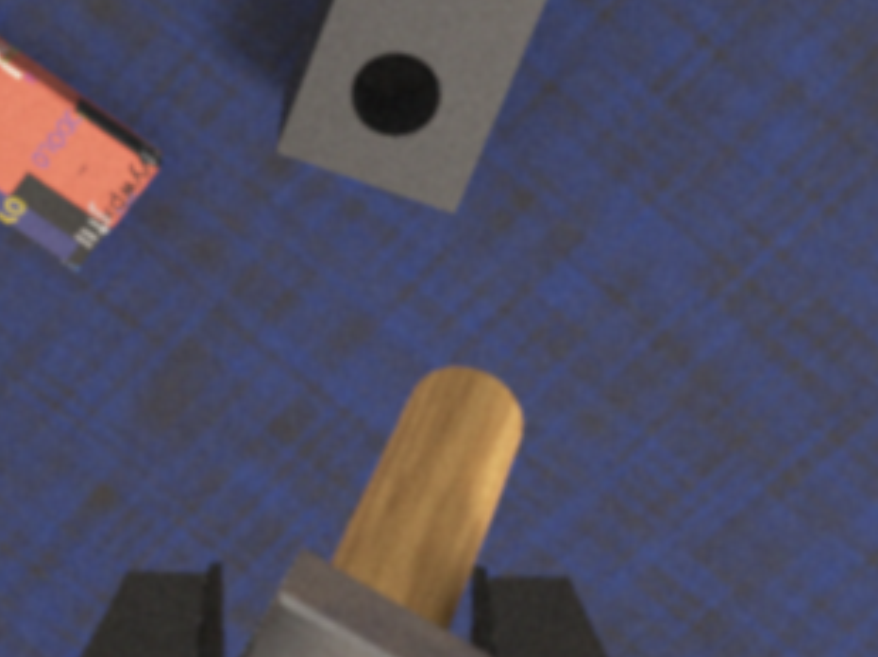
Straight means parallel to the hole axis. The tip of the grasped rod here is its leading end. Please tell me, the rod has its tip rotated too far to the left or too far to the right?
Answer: Too far to the right.
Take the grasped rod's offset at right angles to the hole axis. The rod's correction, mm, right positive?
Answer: -6 mm
